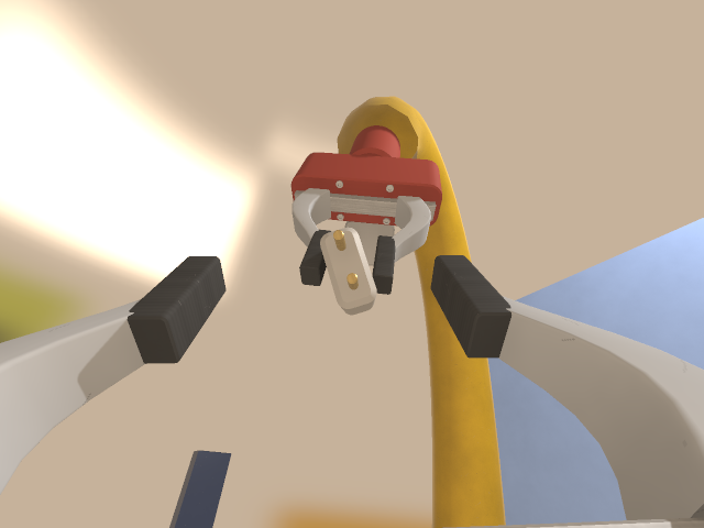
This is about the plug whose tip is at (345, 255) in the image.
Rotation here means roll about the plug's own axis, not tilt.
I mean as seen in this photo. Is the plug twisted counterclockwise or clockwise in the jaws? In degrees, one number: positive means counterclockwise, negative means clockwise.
24.7
